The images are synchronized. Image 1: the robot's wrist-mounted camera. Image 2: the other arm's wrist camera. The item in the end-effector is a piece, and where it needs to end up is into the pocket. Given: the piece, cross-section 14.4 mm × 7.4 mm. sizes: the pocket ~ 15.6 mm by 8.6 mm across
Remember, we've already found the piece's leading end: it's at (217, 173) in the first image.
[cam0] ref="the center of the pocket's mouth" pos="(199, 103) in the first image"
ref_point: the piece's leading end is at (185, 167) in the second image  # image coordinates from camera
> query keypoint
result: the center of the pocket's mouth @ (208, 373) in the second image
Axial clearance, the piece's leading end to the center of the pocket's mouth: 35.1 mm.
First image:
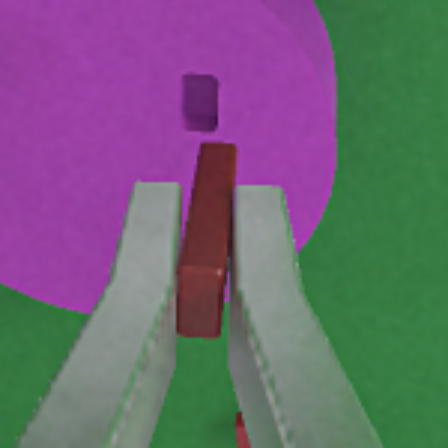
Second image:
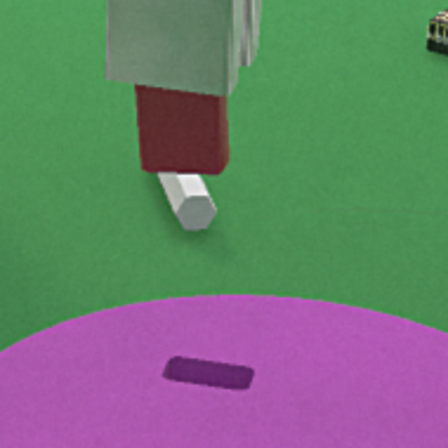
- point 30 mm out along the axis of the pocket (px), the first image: (182, 183)
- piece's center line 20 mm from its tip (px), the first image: (209, 230)
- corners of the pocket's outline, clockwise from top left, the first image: (180, 72), (219, 75), (217, 133), (180, 130)
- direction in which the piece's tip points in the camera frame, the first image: [0.05, -0.38, 0.92]
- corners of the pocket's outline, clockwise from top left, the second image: (170, 354), (257, 367), (247, 392), (159, 378)
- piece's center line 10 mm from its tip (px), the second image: (182, 111)
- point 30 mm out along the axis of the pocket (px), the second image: (217, 219)
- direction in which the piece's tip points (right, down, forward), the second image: [0.01, 0.88, 0.47]
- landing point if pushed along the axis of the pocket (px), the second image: (176, 346)
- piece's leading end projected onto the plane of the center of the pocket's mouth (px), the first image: (233, 78)
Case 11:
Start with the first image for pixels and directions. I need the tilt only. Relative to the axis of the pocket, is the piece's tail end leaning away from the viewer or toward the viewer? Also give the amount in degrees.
6° toward
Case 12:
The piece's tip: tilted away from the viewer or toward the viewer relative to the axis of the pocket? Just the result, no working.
away
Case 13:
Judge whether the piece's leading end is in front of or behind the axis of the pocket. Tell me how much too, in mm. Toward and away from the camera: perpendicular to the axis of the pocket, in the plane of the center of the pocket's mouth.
8.2 mm in front
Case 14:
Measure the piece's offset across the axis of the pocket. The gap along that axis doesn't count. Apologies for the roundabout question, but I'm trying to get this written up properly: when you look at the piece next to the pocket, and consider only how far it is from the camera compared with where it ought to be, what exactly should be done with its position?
Move it farther from the camera
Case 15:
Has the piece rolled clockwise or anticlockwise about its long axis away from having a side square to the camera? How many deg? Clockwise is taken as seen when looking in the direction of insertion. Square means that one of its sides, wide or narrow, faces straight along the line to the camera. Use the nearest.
4° anticlockwise
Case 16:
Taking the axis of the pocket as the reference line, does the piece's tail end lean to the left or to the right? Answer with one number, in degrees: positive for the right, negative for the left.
0
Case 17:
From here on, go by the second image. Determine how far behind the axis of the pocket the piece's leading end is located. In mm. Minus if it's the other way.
8.6
